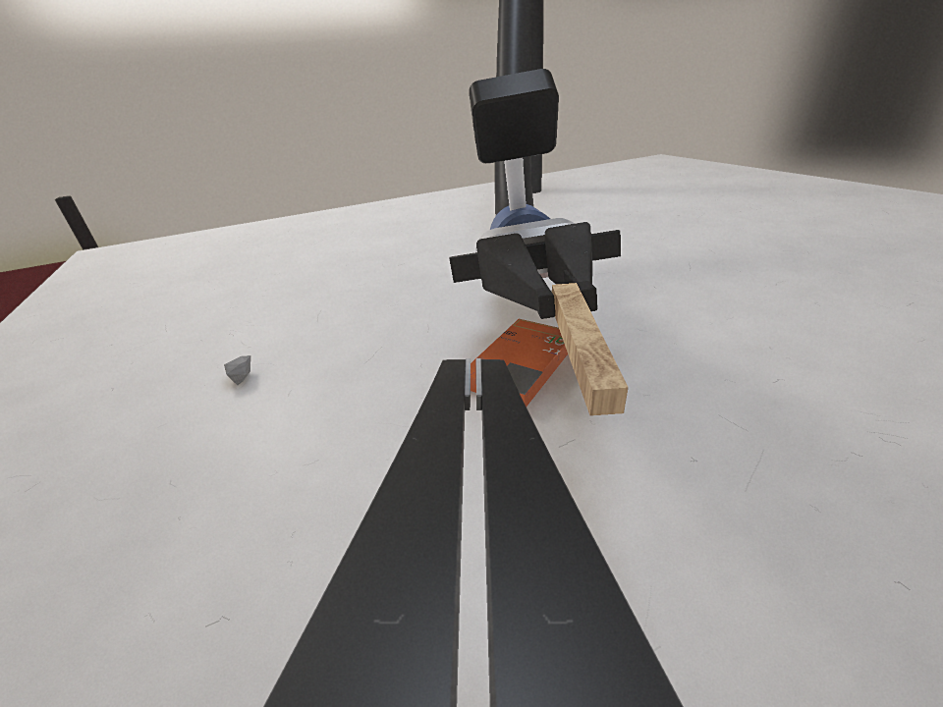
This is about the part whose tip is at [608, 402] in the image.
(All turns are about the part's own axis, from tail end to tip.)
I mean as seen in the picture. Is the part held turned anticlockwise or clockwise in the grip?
Clockwise

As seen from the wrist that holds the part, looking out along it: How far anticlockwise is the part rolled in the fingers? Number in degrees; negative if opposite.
5
